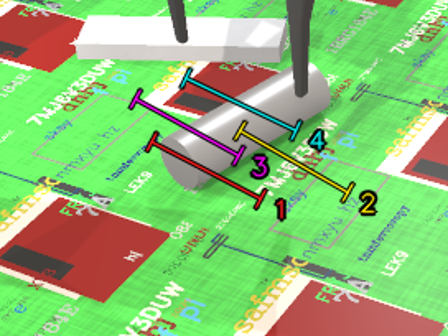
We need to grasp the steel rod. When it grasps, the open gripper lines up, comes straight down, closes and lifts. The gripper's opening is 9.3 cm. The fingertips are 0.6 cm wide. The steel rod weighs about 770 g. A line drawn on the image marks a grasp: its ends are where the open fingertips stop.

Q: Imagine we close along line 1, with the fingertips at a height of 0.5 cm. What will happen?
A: It swings in the fingers, since they grip too far from its center of mass.
